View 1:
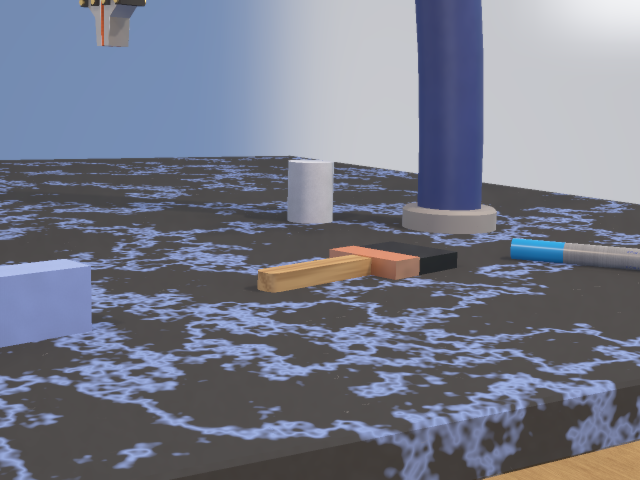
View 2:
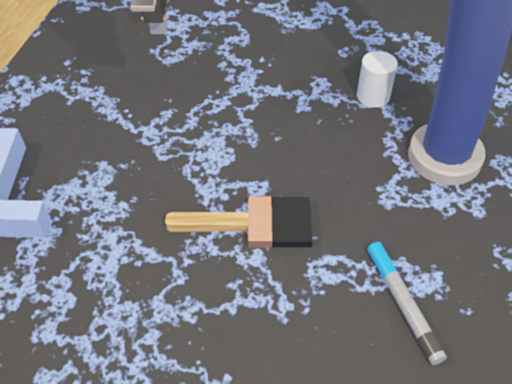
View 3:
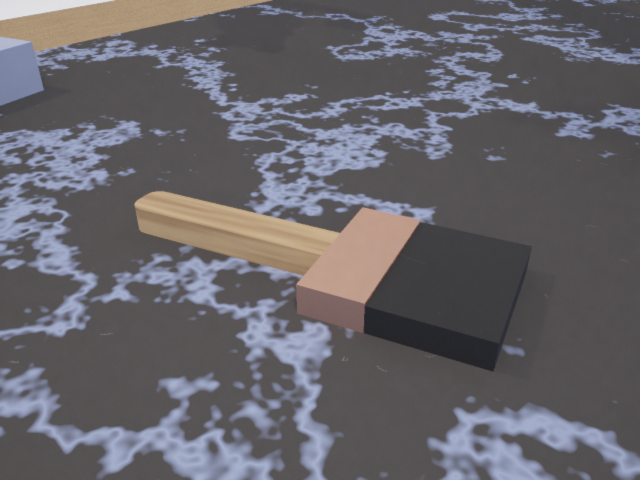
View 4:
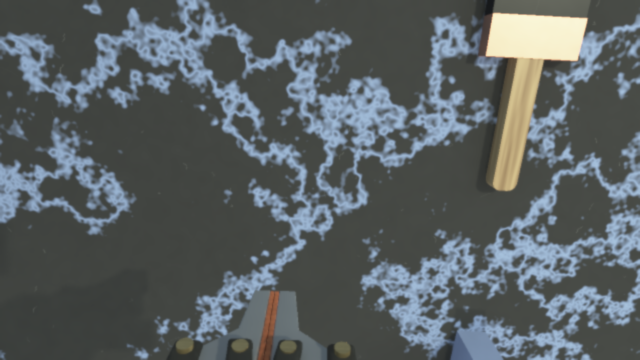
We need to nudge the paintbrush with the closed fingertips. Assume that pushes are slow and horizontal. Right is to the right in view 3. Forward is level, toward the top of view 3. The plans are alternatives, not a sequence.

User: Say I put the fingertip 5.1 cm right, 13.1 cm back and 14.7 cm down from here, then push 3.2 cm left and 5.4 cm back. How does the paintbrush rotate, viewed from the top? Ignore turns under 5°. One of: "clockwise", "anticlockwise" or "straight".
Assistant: anticlockwise

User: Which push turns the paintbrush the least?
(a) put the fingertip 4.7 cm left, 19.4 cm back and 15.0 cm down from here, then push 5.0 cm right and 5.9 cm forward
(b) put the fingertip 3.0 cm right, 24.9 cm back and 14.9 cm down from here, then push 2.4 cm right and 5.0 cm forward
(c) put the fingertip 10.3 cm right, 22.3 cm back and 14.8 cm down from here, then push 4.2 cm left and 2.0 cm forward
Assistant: (c)

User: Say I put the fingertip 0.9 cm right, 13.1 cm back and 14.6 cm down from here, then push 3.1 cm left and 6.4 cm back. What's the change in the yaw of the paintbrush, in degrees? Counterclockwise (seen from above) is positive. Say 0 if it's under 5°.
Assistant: 33

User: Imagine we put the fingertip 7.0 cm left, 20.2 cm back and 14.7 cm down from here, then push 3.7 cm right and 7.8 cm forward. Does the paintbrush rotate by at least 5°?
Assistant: Yes.

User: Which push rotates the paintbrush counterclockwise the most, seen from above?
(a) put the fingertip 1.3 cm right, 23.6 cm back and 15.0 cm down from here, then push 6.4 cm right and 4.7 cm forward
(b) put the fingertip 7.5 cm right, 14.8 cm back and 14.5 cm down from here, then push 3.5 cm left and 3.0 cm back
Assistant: (a)
